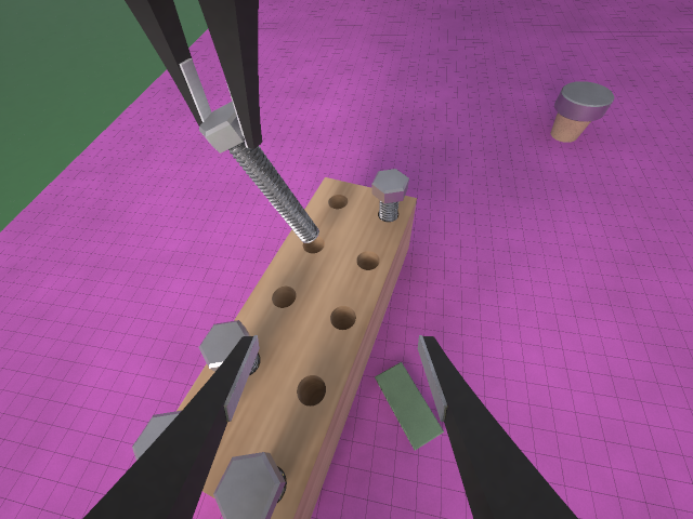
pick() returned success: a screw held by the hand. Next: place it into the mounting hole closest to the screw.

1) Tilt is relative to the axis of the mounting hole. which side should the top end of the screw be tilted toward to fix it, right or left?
right
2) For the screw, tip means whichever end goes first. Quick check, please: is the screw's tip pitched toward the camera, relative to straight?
Yes
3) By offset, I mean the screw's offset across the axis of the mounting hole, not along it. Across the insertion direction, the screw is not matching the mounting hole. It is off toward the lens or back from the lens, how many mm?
Toward the lens, 4 mm.
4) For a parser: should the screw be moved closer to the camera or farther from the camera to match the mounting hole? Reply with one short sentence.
It should be moved farther from the camera.
